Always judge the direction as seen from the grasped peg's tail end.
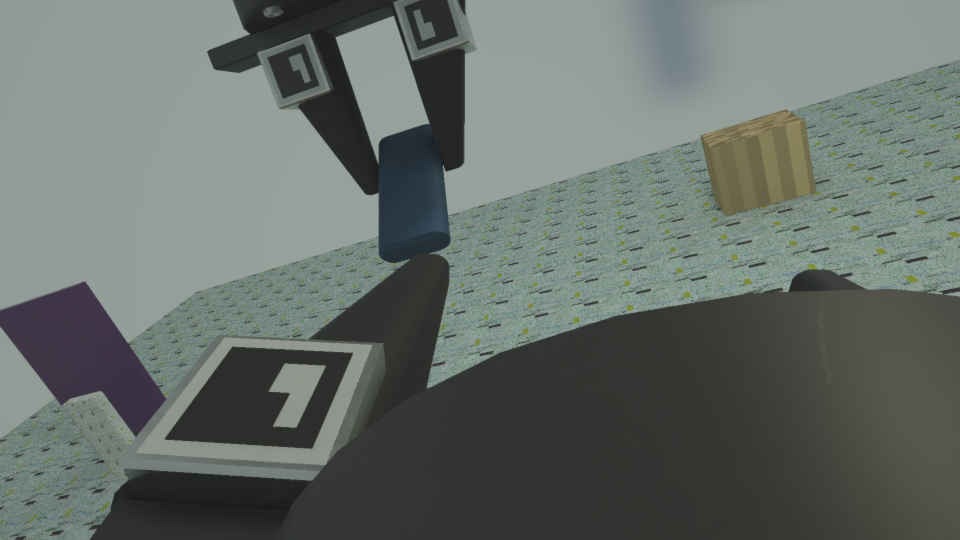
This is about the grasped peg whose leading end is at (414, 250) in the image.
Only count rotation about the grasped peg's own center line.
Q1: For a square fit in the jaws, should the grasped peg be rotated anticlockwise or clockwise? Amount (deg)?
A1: 0°
